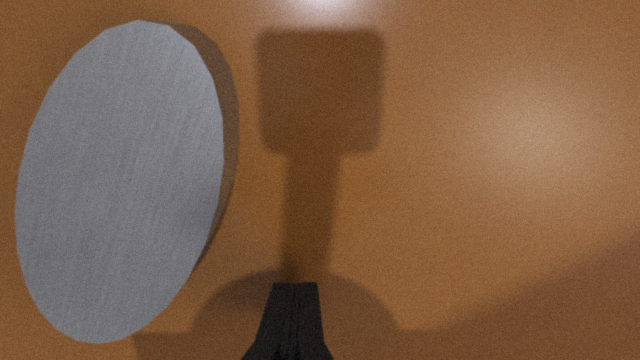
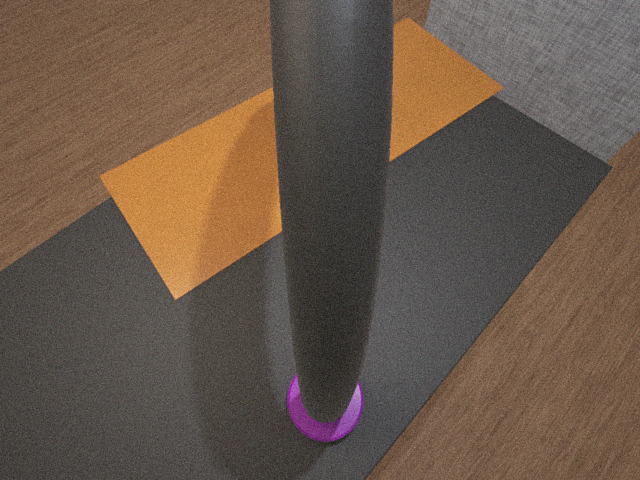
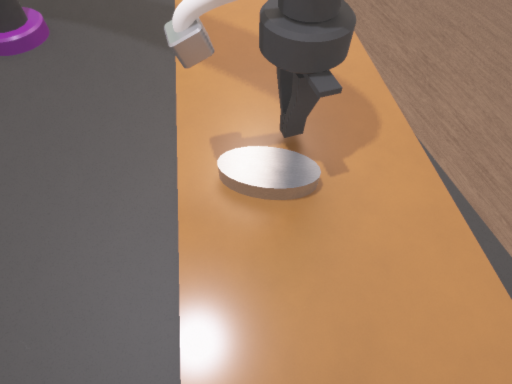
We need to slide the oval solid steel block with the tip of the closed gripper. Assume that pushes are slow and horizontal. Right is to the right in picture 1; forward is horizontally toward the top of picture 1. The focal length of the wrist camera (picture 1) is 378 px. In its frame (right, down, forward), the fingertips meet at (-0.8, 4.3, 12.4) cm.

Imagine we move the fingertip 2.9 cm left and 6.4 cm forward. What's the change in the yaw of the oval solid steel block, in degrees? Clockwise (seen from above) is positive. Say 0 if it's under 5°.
-31

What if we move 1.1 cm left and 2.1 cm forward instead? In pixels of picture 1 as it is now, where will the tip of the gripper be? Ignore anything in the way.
(258, 255)

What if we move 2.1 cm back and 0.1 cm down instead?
(298, 356)

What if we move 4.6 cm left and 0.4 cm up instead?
(150, 318)

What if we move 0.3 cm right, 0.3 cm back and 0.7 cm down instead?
(306, 304)
